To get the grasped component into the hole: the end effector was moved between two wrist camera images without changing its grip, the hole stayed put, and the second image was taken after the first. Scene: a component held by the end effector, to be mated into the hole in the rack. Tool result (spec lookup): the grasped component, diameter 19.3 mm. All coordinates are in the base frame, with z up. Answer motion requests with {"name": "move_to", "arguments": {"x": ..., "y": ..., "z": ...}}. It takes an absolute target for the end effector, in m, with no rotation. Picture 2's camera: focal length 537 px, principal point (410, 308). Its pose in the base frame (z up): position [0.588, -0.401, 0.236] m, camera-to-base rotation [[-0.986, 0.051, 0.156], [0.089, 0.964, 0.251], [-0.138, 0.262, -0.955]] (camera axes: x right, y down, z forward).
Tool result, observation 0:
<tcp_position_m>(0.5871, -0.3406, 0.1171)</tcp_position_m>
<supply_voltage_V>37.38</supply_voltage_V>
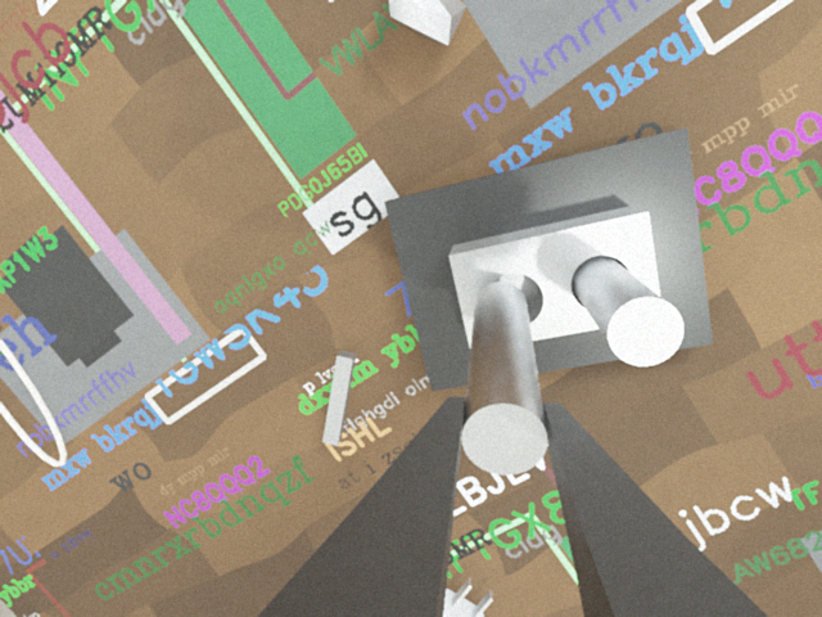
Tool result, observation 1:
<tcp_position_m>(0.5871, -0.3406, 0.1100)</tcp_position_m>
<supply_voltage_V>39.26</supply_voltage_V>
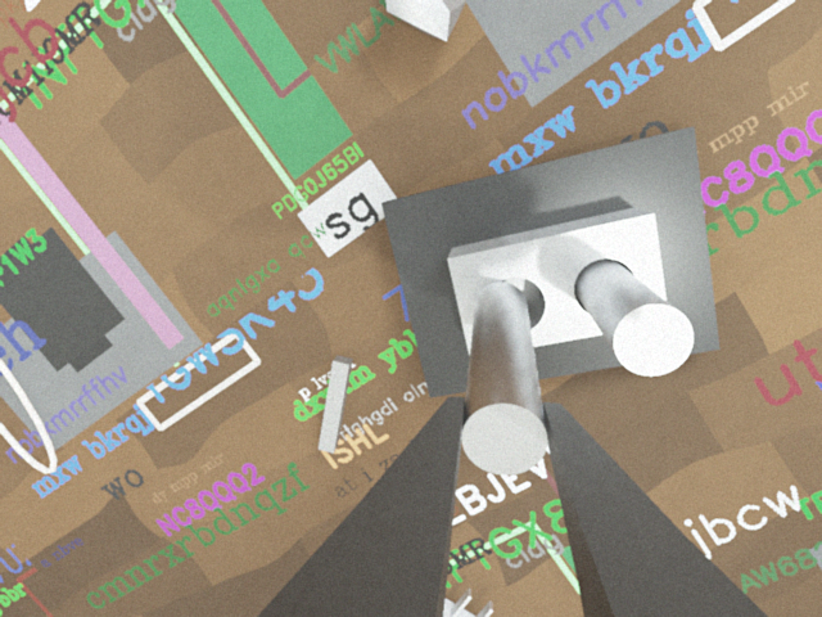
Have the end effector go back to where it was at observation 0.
{"name": "move_to", "arguments": {"x": 0.5871, "y": -0.3406, "z": 0.1171}}
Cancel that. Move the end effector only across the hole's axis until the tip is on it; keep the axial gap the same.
{"name": "move_to", "arguments": {"x": 0.5814, "y": -0.3402, "z": 0.1100}}
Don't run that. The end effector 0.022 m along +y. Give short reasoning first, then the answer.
Now at (0.5871, -0.3406, 0.1100)
Move by (0.0000, 0.0220, 0.0000)
x: 0.5871 + 0.0000 = 0.5871
y: -0.3406 + 0.0220 = -0.3186
z: 0.1100 + 0.0000 = 0.1100
So: {"name": "move_to", "arguments": {"x": 0.5871, "y": -0.3186, "z": 0.1100}}
